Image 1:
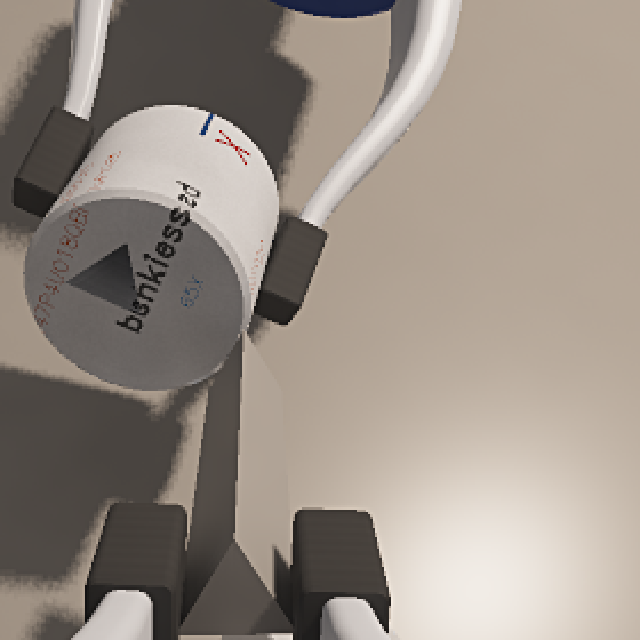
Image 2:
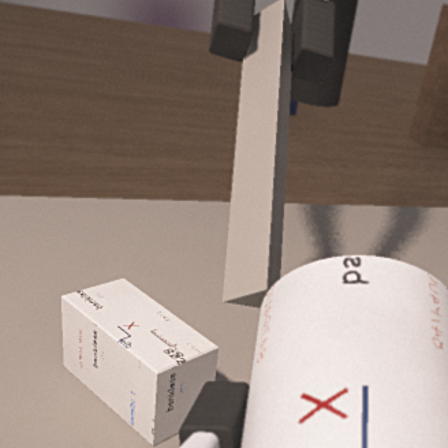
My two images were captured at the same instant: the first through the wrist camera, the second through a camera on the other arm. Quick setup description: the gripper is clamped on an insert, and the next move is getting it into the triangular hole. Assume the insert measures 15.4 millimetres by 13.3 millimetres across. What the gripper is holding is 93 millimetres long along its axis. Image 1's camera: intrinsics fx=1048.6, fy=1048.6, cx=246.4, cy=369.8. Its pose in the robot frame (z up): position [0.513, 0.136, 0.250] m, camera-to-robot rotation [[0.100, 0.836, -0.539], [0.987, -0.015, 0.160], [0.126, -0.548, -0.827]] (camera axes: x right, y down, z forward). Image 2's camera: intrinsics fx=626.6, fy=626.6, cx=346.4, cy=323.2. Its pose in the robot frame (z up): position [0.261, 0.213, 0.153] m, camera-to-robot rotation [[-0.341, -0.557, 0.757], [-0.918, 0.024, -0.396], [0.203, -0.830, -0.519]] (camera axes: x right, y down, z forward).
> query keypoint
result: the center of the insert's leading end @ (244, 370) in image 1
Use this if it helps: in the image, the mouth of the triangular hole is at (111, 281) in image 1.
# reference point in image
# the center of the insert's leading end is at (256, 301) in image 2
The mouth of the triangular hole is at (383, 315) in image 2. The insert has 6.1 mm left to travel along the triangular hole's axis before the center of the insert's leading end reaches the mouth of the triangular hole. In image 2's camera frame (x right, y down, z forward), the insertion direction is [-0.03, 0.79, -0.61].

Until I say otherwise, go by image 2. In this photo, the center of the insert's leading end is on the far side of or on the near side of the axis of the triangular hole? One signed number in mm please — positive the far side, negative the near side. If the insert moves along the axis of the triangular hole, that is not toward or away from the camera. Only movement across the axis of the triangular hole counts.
5

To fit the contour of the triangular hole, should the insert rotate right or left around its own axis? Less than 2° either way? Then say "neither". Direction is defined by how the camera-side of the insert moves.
Left
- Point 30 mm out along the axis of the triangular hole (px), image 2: (382, 230)
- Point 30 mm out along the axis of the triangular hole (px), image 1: (70, 360)
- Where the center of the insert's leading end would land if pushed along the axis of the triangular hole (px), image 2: (253, 320)
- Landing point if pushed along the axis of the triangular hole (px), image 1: (248, 354)

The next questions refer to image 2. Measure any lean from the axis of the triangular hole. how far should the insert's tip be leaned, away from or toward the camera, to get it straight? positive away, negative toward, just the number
-18°

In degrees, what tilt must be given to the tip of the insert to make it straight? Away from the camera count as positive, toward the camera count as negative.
-18°

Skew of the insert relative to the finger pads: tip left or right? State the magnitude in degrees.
0°

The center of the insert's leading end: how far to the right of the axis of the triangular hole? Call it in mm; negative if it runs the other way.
-32
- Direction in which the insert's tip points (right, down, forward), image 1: [0.01, -0.31, 0.95]
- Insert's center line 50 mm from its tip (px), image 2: (266, 137)
